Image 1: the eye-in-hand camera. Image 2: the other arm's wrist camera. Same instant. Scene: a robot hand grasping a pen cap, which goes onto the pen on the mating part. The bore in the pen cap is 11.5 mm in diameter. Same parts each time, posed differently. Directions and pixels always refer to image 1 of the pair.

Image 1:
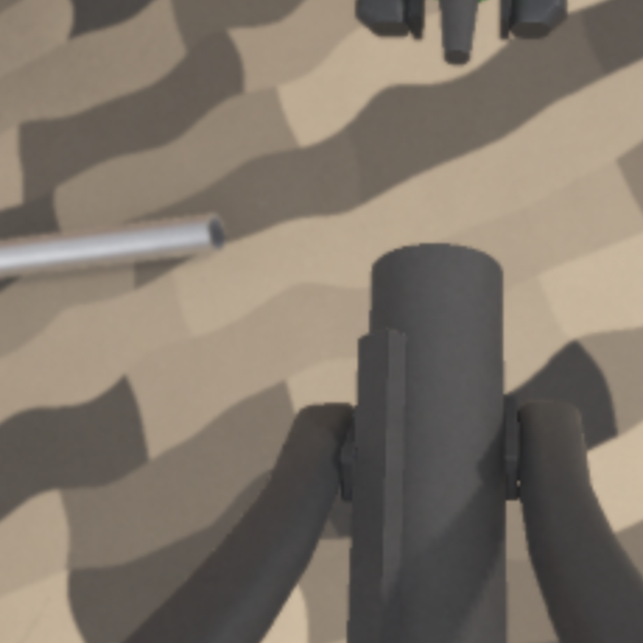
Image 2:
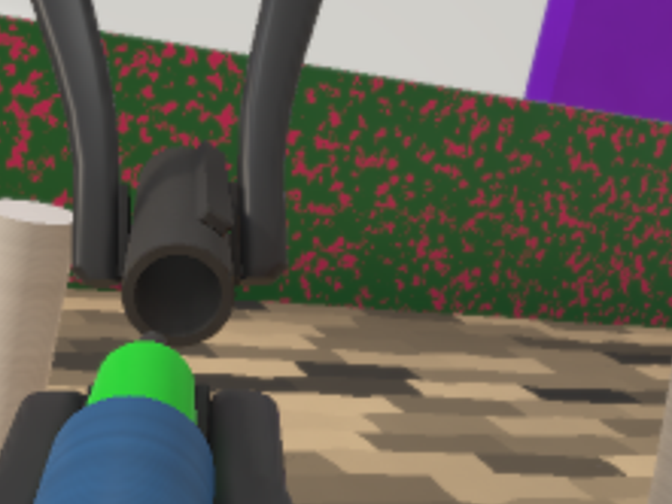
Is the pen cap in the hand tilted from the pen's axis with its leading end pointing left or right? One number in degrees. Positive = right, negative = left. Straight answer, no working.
-2
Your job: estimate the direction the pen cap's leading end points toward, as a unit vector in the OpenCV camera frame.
[-0.01, -0.94, 0.34]

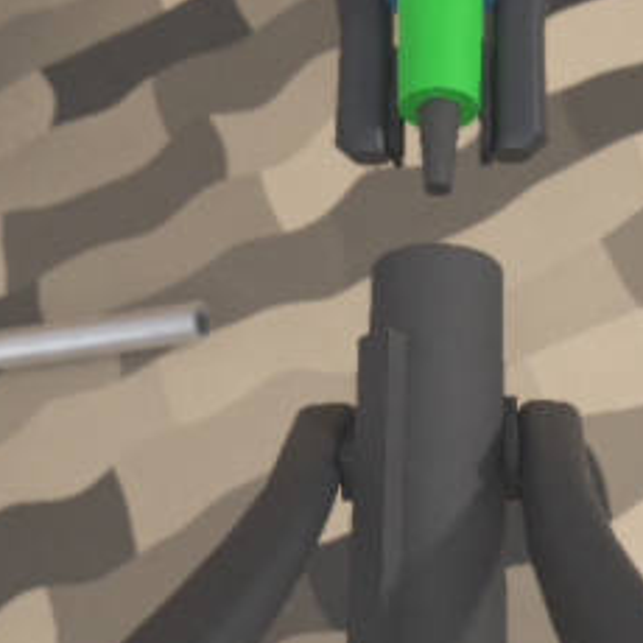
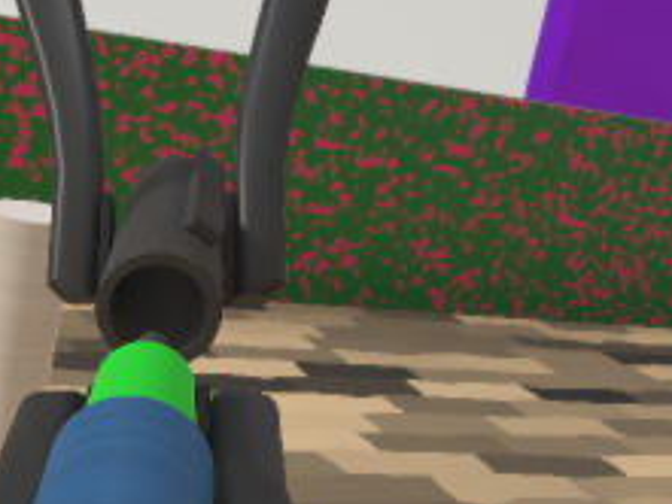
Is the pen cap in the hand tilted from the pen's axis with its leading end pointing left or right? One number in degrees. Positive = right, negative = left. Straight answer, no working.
0
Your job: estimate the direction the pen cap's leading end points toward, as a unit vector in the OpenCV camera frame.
[-0.01, -0.94, 0.34]

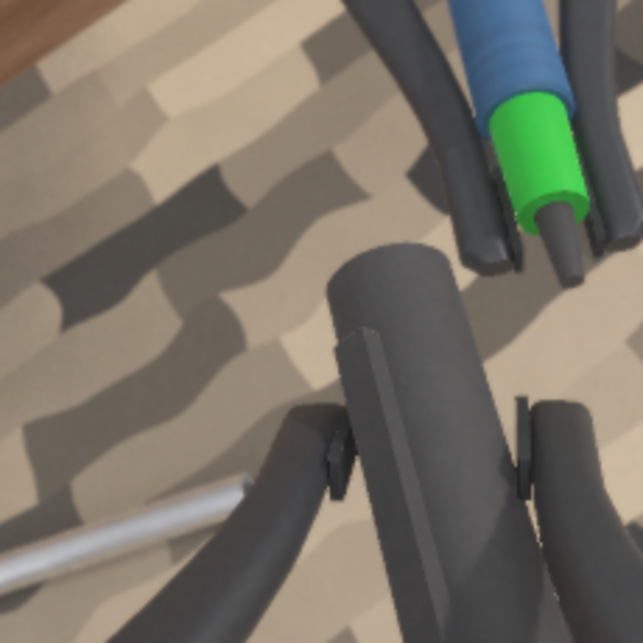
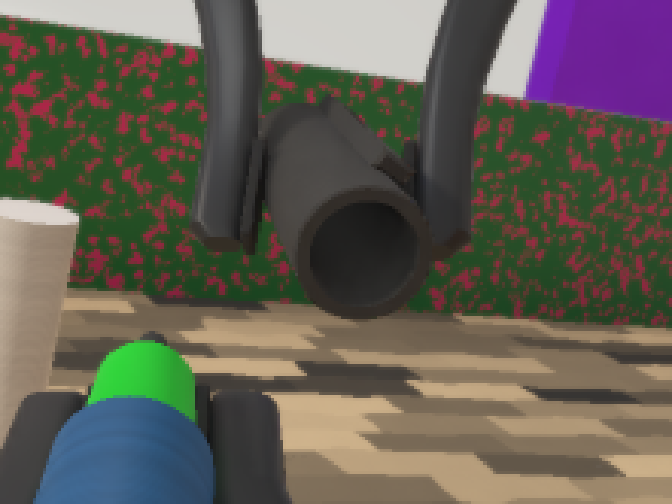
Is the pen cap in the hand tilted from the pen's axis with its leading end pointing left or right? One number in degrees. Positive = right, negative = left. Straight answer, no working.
-5
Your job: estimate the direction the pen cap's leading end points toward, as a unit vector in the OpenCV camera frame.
[-0.27, -0.84, 0.47]

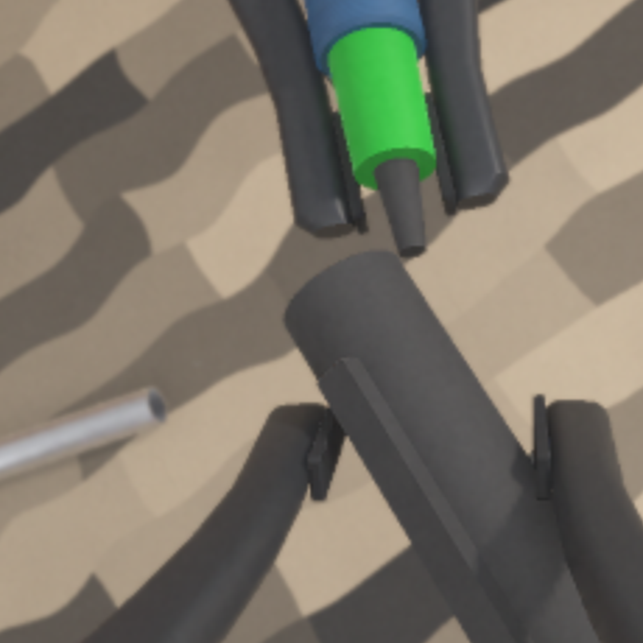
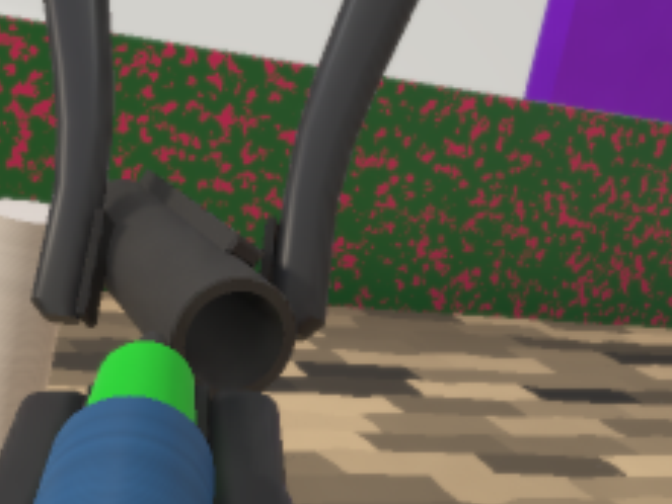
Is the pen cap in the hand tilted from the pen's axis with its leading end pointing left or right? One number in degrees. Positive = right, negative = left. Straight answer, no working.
-20
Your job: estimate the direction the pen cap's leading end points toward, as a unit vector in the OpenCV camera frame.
[-0.53, -0.80, 0.29]

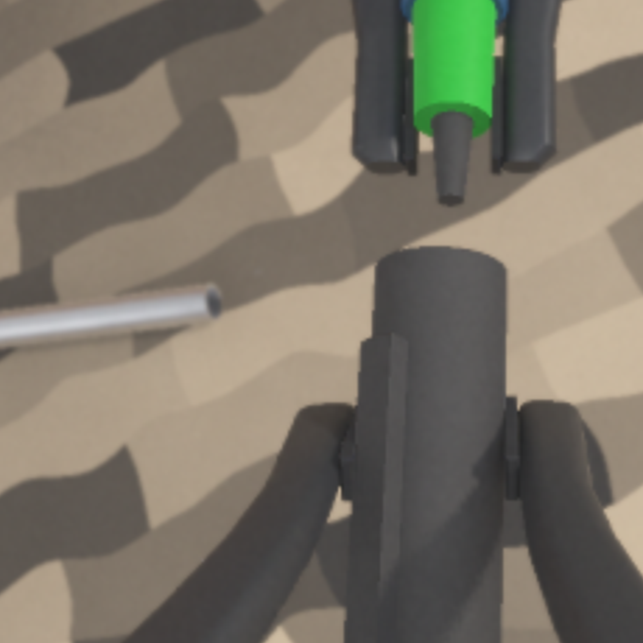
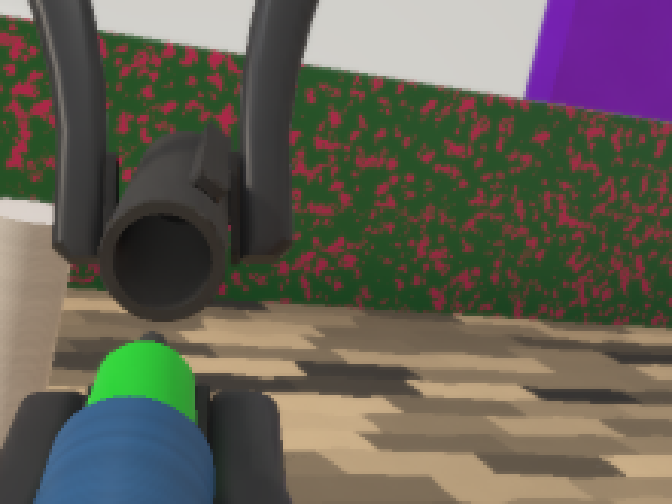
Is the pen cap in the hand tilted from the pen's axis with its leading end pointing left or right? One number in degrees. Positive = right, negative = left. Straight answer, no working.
1
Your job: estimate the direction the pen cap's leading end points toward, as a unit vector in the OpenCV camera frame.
[0.02, -0.96, 0.27]
